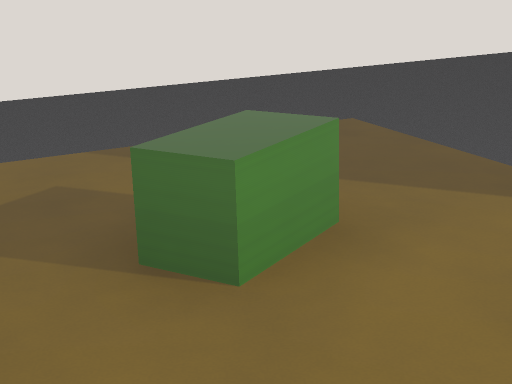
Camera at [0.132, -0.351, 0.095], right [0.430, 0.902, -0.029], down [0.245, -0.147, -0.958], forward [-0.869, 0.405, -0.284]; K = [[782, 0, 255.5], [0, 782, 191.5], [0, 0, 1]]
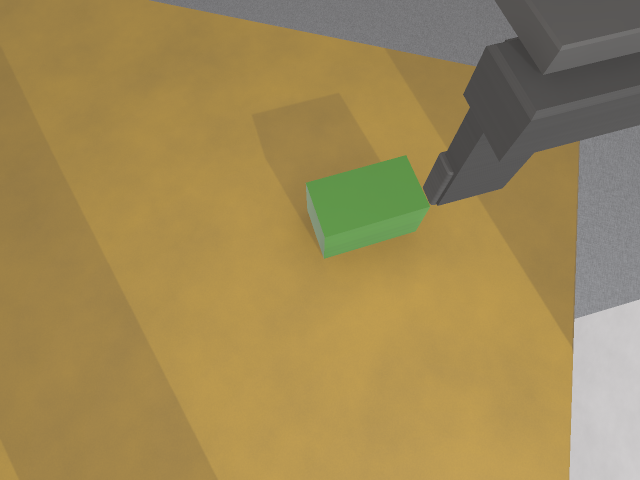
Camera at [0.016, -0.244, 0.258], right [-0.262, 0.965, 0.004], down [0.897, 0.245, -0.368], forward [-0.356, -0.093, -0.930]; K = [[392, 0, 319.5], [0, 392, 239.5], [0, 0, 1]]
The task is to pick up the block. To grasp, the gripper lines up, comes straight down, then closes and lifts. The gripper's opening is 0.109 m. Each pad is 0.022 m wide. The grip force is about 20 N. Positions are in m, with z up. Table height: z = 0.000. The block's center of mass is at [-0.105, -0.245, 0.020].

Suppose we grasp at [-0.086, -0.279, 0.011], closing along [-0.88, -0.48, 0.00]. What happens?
It's held firmly, and lifts cleanly.
